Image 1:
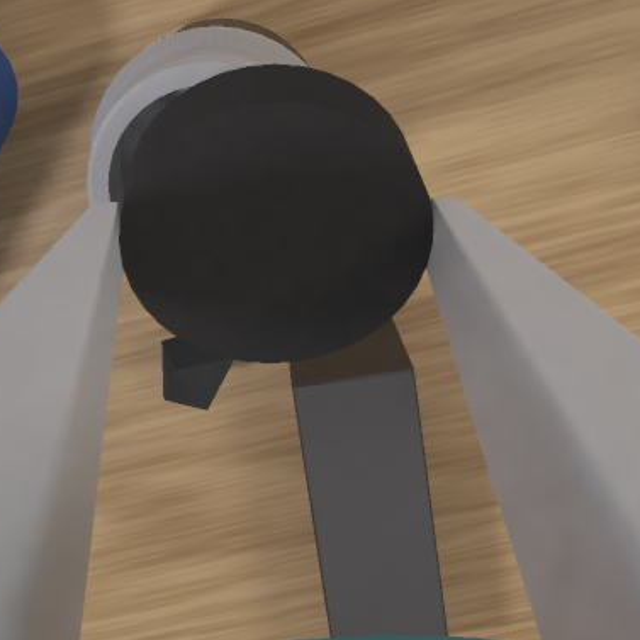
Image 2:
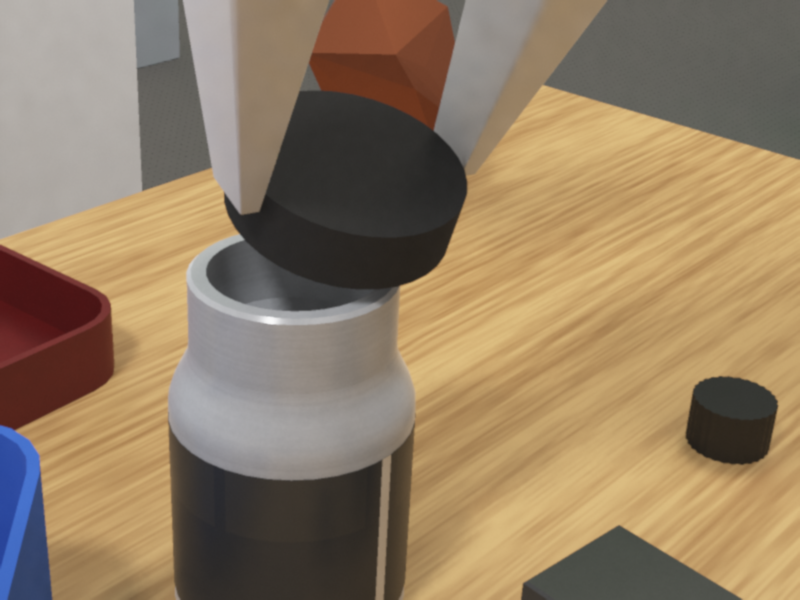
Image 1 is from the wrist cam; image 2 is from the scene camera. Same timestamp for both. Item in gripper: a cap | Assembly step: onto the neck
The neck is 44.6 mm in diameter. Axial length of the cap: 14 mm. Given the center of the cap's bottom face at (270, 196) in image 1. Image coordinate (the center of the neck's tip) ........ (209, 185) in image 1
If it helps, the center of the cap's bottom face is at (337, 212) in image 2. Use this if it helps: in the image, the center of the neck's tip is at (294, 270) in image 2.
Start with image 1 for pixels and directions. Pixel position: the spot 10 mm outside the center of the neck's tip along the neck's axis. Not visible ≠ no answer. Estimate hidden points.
(206, 199)
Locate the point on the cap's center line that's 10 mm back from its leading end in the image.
(274, 229)
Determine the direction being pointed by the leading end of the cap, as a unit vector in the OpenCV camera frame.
[-0.01, -0.48, 0.88]
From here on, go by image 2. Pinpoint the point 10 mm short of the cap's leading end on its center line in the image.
(348, 174)
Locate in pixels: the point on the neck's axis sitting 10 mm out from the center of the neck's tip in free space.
(294, 226)
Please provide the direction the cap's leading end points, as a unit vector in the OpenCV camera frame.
[-0.25, 0.73, 0.64]
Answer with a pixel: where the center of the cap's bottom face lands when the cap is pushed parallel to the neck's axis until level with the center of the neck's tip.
(336, 258)
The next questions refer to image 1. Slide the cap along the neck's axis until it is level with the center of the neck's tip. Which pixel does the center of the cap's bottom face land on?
(269, 182)
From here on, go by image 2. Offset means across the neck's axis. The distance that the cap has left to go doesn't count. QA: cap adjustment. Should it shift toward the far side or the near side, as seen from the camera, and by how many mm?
Near side, 6 mm
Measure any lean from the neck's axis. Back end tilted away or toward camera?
toward
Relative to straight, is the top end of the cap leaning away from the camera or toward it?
It leans 14 degrees toward the camera.
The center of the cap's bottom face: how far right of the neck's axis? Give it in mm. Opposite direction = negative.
9
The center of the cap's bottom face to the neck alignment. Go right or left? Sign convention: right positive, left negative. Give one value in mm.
-9
